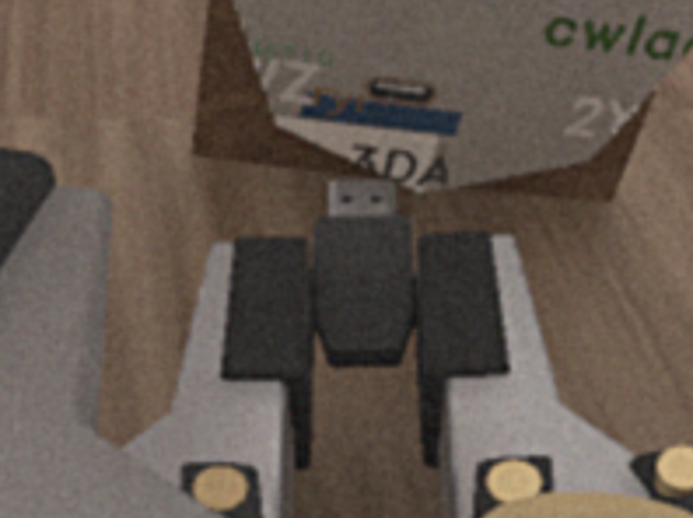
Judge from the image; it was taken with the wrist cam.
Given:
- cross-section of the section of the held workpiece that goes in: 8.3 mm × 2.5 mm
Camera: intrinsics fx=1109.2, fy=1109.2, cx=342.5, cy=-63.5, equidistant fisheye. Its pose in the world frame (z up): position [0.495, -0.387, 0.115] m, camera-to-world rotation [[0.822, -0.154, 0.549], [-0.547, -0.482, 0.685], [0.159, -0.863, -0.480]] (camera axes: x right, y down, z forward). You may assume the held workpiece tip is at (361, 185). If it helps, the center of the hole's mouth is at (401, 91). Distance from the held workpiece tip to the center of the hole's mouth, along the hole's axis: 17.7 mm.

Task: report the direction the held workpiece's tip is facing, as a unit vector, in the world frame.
[0.53, 0.84, 0.12]
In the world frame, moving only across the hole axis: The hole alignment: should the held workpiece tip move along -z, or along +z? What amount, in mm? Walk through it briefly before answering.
Move right ≈ 5.6 mm, along [0.81, -0.54, 0.21]
Move farther from the camera ≈ -0.8 mm, along [0.18, -0.12, -0.98]
z: 5.6 × 0.21 + -0.8 × -0.98 = 2.0 mm
=> 2.0 mm +z
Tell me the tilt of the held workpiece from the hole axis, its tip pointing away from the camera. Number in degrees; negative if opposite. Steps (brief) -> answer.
Tip at (361, 185)
20 mm back along its center line: (364, 319)
If it were straight, that would be at (364, 305)
The difference has a component of 14.2 px farther from the camera
At about 5.93 px/mm, that's 14.2 / 5.93 = 2.4 mm
Its back end leans asin(2.4 / 20) = 7° that way, so its tip points closer to the camera
=> -7
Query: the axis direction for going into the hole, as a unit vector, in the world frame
[0.55, 0.83, 0.00]
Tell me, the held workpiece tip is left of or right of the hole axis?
left
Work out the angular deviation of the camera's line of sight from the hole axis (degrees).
37
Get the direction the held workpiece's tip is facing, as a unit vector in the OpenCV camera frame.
[0.00, -0.59, 0.81]
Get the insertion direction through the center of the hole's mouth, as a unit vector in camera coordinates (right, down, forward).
[0.00, -0.49, 0.87]
